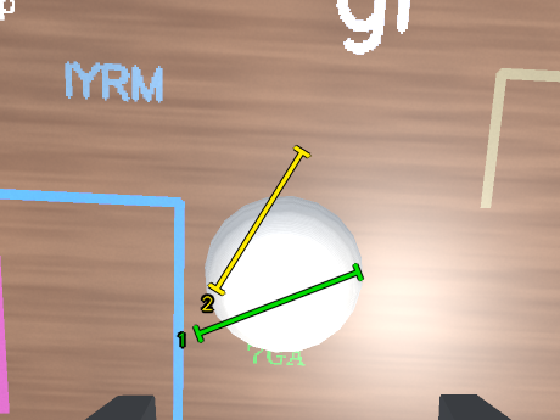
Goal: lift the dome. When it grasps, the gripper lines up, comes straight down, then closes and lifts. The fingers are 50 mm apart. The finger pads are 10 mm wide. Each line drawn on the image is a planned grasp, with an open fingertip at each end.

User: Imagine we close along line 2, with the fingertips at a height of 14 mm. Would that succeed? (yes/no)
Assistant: no
